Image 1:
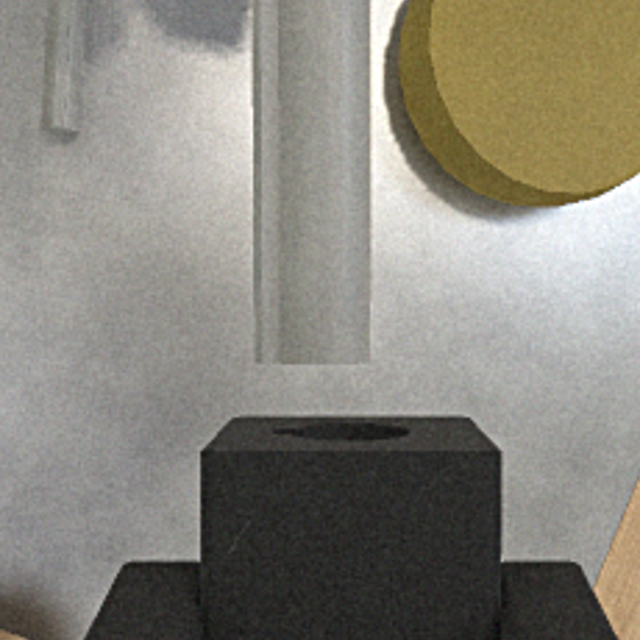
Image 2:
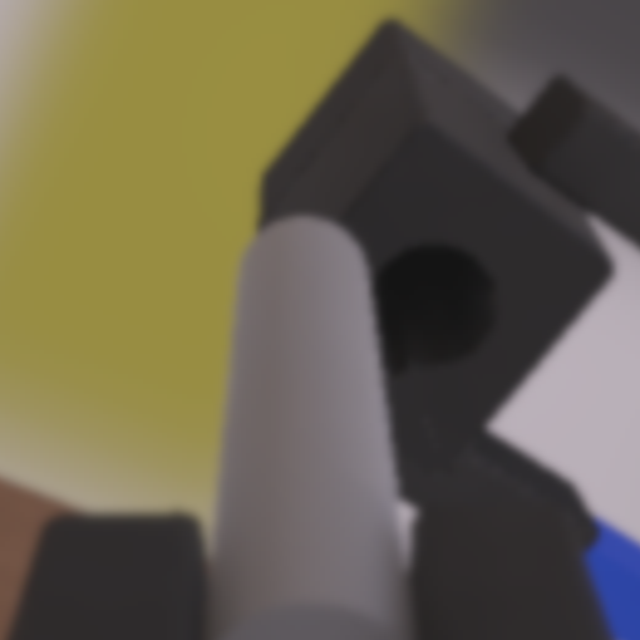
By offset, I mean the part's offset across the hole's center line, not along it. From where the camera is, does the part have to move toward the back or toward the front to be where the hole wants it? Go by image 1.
front

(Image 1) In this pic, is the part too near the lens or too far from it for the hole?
Too far

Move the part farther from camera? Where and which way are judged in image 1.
No

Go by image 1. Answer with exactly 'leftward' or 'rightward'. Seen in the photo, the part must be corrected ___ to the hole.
rightward

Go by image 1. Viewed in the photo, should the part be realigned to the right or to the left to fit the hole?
Right
